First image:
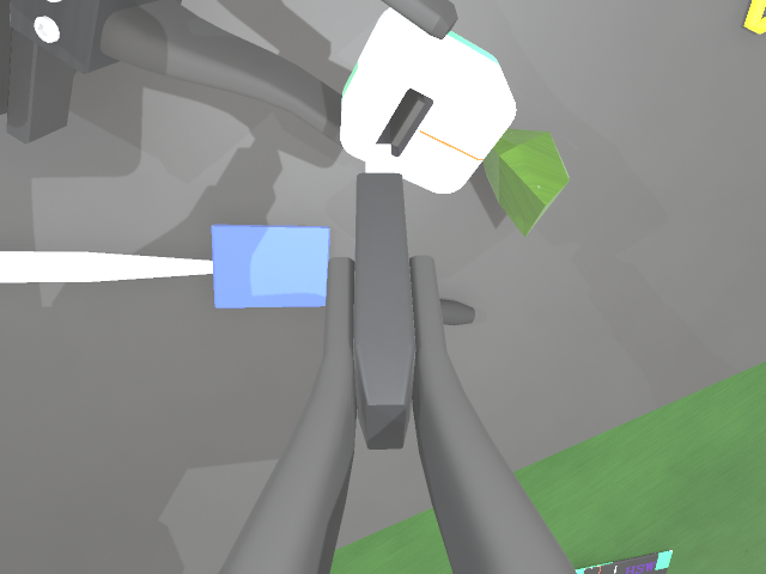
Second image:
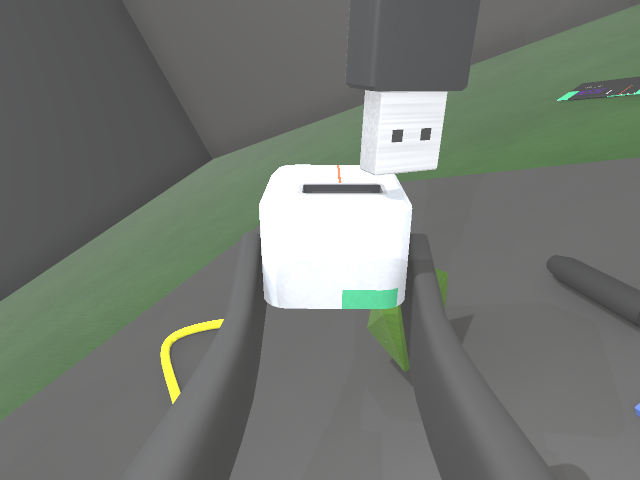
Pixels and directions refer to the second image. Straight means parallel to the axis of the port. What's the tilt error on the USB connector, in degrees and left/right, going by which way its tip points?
1.9° left
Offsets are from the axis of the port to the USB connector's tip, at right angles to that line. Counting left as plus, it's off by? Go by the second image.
-9 mm
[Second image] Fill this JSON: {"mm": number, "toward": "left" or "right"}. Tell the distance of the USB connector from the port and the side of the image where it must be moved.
{"mm": 9, "toward": "left"}
